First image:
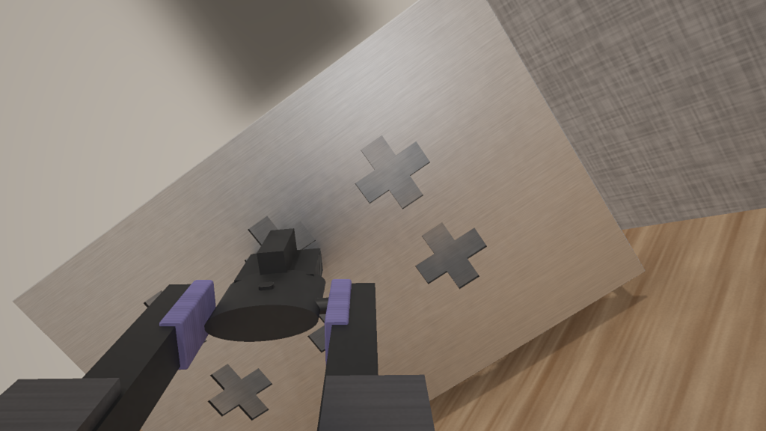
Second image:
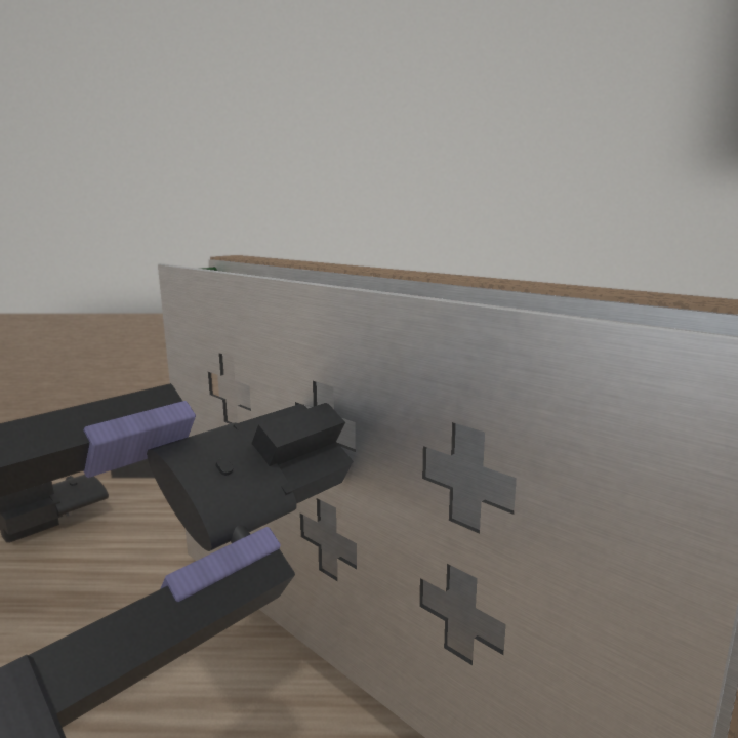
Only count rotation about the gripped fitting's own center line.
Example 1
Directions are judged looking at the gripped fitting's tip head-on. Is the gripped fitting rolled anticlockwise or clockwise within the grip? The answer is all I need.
Clockwise
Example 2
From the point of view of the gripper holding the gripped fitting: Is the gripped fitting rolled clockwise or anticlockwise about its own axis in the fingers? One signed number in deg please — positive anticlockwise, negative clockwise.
+5
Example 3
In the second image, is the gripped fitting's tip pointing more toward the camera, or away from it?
Away
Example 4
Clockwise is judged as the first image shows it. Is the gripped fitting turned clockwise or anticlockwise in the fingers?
Anticlockwise
